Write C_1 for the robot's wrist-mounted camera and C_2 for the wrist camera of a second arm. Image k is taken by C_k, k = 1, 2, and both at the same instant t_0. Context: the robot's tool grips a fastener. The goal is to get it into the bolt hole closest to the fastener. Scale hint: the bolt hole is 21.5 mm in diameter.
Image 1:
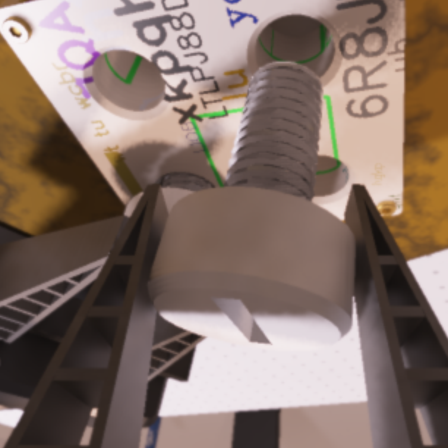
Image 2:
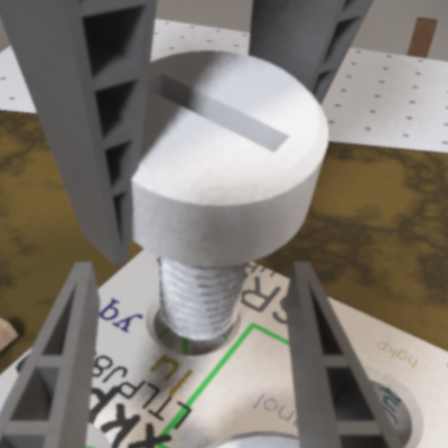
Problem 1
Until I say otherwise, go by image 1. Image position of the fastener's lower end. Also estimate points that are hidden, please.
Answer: (286, 89)
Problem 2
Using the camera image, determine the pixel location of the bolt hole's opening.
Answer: (294, 56)
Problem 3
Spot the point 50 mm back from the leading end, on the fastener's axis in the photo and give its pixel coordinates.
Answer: (254, 270)
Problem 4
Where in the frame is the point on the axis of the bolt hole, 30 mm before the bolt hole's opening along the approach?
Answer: (292, 131)
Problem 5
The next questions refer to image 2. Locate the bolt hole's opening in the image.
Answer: (193, 317)
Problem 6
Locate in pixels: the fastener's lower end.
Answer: (199, 307)
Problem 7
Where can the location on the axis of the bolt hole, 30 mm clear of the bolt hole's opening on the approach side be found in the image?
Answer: (193, 232)
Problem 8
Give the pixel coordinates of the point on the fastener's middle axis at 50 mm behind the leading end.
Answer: (210, 158)
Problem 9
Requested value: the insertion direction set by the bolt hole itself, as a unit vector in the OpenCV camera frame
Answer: [0.00, 0.72, 0.69]
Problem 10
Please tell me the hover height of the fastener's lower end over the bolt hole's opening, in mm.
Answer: 9 mm
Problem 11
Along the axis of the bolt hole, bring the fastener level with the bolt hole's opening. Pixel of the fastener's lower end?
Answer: (198, 330)
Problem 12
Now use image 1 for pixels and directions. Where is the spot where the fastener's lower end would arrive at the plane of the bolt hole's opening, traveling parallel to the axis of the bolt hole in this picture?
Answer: (287, 70)
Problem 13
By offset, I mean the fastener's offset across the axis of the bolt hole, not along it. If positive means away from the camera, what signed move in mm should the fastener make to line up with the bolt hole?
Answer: -4 mm
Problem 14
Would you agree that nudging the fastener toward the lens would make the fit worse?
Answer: No
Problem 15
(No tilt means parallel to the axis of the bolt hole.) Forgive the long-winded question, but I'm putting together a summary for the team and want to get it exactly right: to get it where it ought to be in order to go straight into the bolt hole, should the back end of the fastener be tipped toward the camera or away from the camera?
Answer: Toward
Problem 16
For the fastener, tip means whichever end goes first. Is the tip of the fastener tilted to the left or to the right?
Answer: The tip is tilted to the right.
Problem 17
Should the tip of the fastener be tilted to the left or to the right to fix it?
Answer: The tip should be tilted to the left.
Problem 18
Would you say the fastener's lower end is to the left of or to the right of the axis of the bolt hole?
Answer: Left
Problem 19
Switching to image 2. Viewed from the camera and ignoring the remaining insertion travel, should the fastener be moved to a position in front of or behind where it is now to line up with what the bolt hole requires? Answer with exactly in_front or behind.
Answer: behind
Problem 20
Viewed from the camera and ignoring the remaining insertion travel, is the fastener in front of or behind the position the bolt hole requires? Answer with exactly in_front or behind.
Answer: in_front
